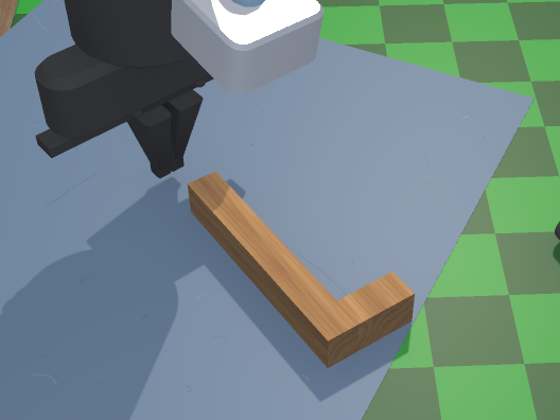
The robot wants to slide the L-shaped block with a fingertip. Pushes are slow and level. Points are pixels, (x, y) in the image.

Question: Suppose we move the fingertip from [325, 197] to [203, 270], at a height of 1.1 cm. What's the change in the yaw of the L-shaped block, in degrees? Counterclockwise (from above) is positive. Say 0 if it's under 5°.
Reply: 39
